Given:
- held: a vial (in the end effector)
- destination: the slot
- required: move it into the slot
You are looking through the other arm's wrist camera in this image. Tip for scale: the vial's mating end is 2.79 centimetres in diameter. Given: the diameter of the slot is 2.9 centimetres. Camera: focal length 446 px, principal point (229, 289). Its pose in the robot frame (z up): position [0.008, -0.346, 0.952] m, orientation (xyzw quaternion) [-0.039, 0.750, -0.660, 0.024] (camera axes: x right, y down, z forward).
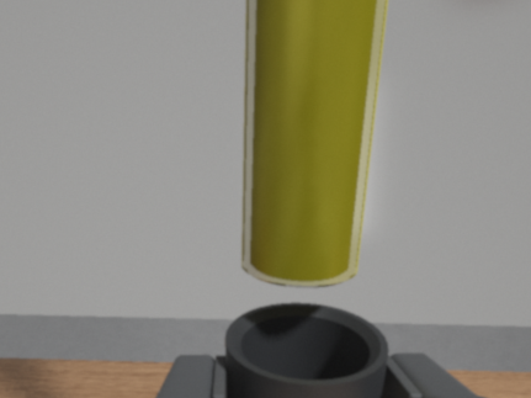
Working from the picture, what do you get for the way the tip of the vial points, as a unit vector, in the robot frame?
[0.01, -0.23, -0.97]
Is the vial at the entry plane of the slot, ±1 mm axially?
no
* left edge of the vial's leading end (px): (247, 266)
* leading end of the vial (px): (298, 269)
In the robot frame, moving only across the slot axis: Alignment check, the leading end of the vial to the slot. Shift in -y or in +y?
+y
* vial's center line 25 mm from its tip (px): (304, 164)
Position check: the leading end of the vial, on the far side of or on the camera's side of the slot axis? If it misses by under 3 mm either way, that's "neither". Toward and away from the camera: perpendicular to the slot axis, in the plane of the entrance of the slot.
far side
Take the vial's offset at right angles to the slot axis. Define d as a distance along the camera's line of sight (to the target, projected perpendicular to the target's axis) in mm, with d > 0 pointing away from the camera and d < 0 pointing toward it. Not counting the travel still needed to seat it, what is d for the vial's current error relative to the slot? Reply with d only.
13.5
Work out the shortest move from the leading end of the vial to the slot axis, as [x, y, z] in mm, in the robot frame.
[-1.4, 13.0, -3.9]
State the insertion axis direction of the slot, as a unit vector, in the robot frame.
[0.00, -0.29, -0.96]
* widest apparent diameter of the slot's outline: 130 px
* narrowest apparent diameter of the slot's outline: 64 px
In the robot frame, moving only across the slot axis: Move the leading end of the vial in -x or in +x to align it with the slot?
-x
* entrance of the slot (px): (304, 337)
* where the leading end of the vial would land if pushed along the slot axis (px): (295, 310)
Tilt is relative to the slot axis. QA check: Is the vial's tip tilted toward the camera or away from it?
The tip is tilted 3° toward the camera.
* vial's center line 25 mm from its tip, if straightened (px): (303, 164)
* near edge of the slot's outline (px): (303, 373)
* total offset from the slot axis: 13.7 mm
